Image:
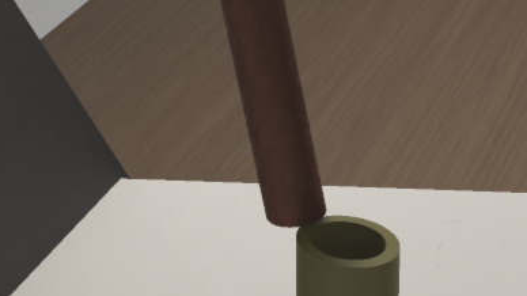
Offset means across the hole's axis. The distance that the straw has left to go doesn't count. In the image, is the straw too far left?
Yes
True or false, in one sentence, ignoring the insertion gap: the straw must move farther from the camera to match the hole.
False, it must not move farther from the camera.
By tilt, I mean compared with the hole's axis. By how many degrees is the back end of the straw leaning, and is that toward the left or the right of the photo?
11°, toward the left.
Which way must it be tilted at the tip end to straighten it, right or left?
left
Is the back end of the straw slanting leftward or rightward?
It slants leftward.
